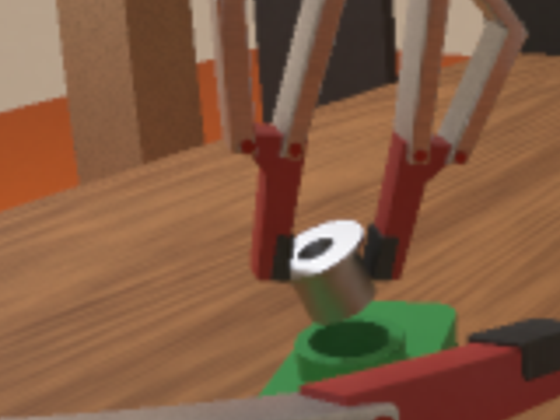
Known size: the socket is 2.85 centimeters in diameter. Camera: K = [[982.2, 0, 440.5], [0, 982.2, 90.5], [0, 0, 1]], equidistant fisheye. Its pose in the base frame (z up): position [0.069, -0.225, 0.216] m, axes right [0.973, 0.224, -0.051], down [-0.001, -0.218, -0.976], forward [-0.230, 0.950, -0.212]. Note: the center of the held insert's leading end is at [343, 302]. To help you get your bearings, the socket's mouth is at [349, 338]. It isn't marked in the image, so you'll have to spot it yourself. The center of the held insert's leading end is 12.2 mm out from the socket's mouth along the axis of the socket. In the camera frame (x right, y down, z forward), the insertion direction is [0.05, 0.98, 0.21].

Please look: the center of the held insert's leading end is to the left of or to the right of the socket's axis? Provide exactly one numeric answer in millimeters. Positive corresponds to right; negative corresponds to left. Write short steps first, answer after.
Bottom at [343, 302], socket at [349, 338]
Gap along the axis ≈ 12.2 mm
Pushed straight in, it lands at [346, 333]
Its miss has a component of 3.2 px left
Scale that way ≈ 2.91 px/mm
Offset = 3.2 / 2.91 = 1.1 mm
Answer: -1.1
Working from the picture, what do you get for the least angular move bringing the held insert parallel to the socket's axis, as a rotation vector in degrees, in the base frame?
[-11, 17, 0]
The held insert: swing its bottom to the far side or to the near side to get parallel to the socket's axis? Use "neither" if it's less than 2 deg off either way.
Near side
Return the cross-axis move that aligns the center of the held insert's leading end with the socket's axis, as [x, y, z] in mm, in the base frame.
[2.4, -3.3, 0.0]
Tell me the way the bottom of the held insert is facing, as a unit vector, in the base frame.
[0.29, 0.19, -0.94]
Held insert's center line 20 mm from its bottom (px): [318, 254]
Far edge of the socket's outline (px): [348, 321]
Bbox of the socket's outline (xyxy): [308, 320, 391, 357]
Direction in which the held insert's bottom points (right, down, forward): [0.37, 0.87, 0.32]
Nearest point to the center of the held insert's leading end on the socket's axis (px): [346, 306]
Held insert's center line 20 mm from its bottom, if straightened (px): [338, 247]
